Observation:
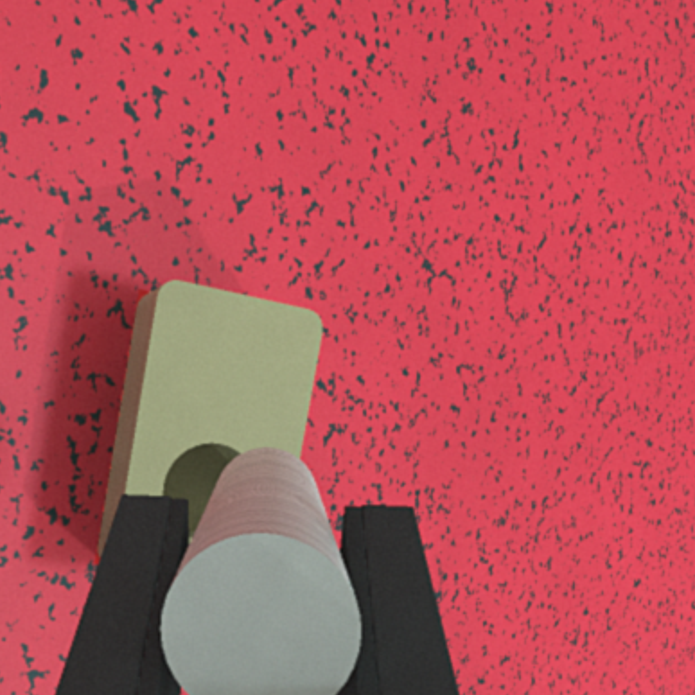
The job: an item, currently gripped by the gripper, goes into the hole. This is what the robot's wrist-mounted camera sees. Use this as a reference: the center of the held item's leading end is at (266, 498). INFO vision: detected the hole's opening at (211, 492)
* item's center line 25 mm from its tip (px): (265, 521)
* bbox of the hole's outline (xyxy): [162, 443, 258, 541]
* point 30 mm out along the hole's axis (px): (252, 506)
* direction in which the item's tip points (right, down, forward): [0.07, -0.18, 0.98]
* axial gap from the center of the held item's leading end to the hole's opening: 35.0 mm
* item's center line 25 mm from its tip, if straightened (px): (315, 512)
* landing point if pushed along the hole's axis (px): (216, 483)
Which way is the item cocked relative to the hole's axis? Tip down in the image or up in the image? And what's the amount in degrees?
8.6° up
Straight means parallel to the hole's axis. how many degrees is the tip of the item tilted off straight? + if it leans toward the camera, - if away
-17.4°
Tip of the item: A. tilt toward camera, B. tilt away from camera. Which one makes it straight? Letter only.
A
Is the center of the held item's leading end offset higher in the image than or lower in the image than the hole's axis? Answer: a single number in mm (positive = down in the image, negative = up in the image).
-2.2
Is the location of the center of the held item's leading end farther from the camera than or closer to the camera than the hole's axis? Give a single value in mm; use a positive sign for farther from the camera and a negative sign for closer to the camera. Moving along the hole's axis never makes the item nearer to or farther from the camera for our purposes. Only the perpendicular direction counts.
0.5
